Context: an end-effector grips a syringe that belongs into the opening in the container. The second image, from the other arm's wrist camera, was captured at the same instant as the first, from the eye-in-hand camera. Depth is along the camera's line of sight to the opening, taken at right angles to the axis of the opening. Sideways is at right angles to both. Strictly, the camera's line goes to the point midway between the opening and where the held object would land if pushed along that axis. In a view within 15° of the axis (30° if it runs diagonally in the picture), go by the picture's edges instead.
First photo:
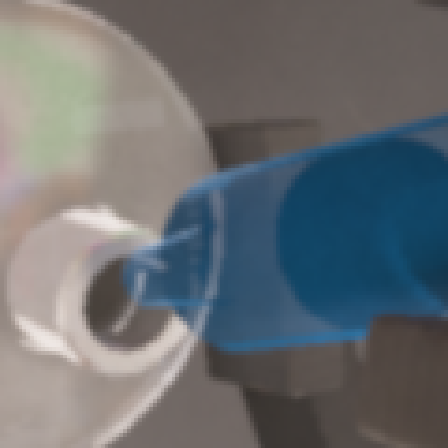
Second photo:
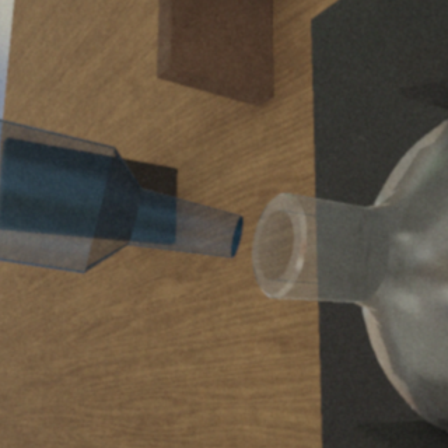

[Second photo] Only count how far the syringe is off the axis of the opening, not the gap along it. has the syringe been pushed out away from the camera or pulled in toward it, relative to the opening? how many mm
pushed out away from the camera, 2.5 mm
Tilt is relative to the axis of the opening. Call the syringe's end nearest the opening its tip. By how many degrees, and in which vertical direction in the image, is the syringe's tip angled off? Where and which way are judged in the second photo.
5° down
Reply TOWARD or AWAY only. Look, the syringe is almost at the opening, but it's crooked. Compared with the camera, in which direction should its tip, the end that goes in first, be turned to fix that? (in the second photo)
AWAY
